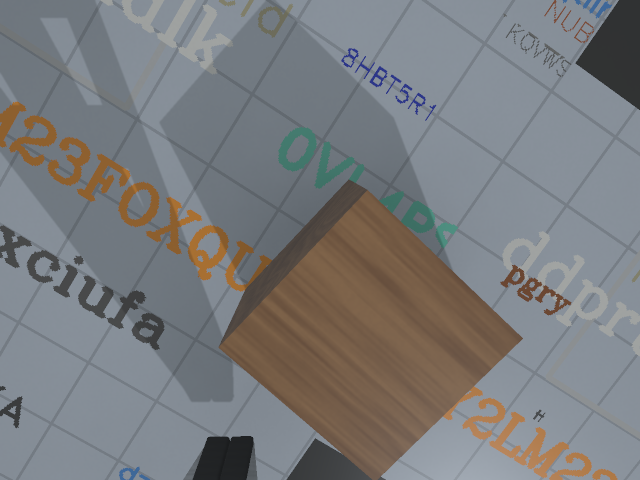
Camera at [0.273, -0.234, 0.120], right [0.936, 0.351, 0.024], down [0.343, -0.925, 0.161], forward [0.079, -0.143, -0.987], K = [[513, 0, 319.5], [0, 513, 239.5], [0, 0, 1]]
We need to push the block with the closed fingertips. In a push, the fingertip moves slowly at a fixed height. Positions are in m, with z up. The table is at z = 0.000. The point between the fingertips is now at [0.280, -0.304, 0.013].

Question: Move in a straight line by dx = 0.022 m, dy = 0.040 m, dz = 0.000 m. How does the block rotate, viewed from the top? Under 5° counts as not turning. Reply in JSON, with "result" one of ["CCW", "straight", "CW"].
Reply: {"result": "CCW"}

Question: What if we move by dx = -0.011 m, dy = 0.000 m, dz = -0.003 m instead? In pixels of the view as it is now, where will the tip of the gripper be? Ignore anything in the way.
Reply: [185, 436]
